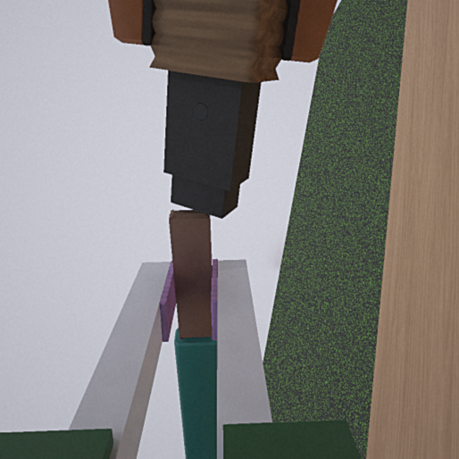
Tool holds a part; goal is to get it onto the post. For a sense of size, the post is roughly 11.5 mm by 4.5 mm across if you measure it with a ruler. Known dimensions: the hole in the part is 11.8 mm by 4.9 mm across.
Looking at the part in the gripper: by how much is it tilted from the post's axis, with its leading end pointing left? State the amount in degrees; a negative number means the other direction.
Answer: +7
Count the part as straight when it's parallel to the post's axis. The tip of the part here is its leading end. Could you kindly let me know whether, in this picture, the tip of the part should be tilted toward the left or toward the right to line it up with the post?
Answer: The tip should be tilted toward the right.
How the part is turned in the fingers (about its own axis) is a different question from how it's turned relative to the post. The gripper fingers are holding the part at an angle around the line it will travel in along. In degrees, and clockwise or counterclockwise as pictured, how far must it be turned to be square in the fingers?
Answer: 28 degrees, counterclockwise
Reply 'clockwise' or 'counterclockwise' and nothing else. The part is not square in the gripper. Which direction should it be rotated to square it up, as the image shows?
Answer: counterclockwise
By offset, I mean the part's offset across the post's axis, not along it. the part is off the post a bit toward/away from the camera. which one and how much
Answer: away, 1.1 mm
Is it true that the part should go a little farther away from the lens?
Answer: No
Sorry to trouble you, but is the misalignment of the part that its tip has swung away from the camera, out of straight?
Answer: No
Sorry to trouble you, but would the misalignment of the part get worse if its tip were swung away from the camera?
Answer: No
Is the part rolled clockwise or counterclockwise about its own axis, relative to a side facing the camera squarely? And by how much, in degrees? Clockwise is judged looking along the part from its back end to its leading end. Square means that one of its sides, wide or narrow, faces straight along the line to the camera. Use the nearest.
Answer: 28 deg clockwise
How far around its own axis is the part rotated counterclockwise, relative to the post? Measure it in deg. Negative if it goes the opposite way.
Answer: -28
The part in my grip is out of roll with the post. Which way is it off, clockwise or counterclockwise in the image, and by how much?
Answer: Clockwise, by 28°.
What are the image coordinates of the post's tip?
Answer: [189, 211]
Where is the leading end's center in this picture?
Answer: [204, 205]
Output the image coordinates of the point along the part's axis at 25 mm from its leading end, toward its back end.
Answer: [211, 117]
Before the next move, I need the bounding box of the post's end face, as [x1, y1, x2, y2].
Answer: [168, 207, 209, 215]
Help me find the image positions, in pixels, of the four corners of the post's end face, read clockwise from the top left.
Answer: [170, 208], [209, 207], [209, 214], [168, 215]
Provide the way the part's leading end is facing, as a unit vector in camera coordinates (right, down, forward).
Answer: [-0.10, 0.93, 0.35]
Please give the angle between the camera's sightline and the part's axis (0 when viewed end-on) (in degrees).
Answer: 66
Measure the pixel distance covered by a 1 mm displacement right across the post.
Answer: 3.6
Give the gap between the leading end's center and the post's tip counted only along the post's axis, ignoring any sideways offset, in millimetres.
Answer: 1.2
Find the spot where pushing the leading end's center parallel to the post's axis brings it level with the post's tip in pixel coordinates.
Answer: [204, 208]
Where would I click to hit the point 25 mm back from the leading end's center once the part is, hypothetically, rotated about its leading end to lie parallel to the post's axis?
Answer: [200, 118]
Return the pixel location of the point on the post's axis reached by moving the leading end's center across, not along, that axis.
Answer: [189, 207]
